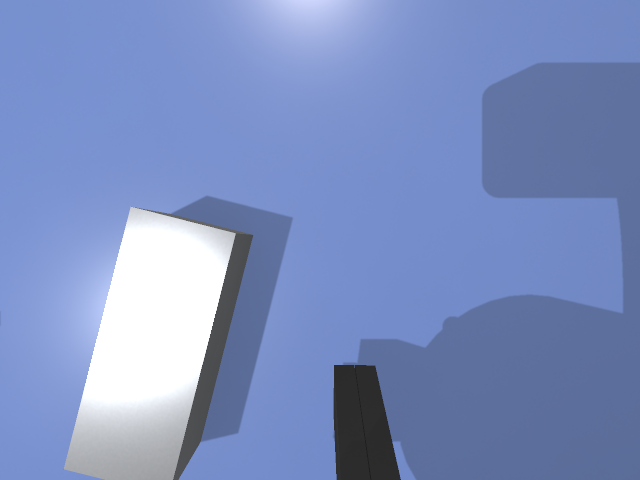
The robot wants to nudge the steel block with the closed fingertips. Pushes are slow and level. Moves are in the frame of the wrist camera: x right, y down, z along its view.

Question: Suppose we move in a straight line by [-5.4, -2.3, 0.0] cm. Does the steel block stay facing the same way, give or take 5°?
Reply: No

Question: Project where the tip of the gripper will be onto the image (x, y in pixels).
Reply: [160, 303]

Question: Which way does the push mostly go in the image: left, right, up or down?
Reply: left
